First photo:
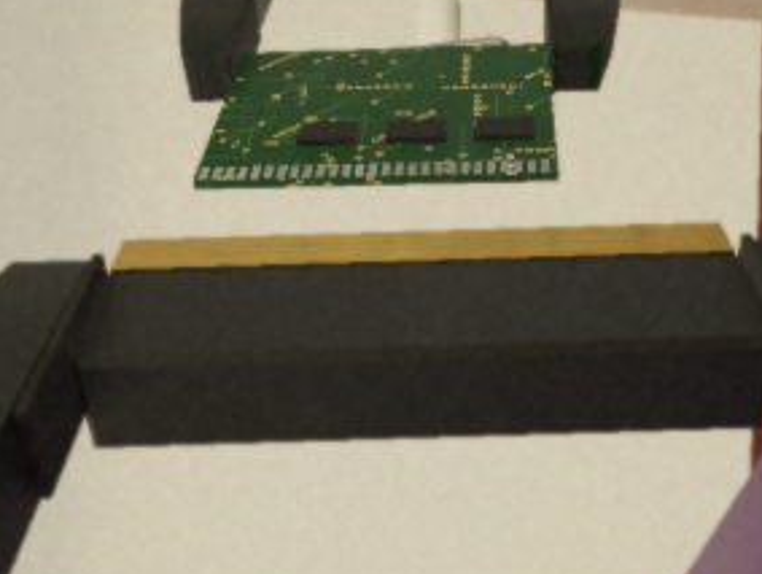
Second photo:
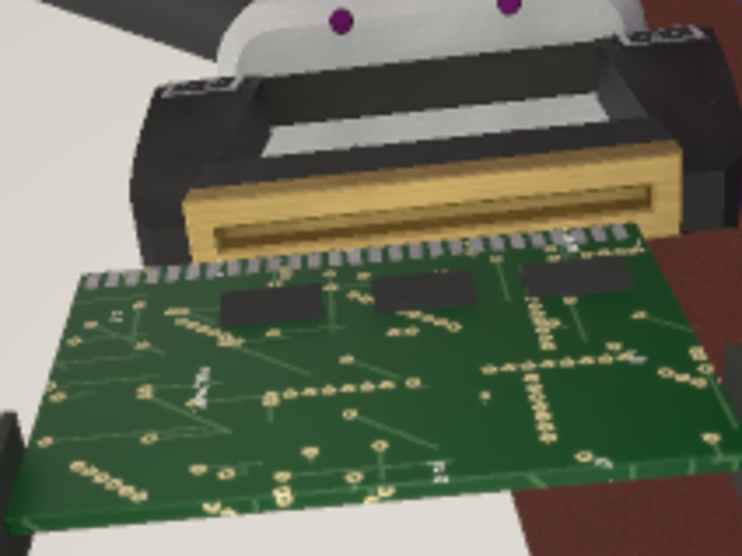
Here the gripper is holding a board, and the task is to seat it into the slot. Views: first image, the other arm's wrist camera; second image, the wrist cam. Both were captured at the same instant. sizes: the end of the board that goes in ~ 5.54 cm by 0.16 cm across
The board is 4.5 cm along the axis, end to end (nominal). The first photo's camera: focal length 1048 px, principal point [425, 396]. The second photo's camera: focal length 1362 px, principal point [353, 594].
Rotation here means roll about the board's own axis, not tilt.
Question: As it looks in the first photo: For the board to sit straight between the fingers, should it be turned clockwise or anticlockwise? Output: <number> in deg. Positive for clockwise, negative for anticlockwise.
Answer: 0
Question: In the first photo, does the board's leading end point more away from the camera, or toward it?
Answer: Toward
